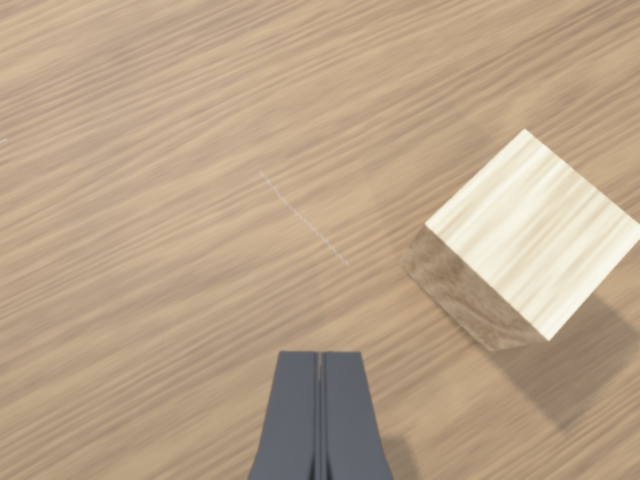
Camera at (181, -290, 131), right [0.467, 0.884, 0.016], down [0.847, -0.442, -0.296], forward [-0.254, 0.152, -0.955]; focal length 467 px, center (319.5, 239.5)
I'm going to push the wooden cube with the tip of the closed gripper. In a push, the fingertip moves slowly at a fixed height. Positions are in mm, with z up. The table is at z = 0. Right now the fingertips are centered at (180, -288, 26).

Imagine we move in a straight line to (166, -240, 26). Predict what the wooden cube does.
It slides, and turns clockwise by about 25° (seen from above).

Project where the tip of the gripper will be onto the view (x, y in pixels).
(467, 226)

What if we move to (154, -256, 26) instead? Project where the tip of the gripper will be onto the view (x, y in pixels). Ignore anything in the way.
(385, 214)

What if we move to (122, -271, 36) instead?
(266, 110)

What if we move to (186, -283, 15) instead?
(350, 391)
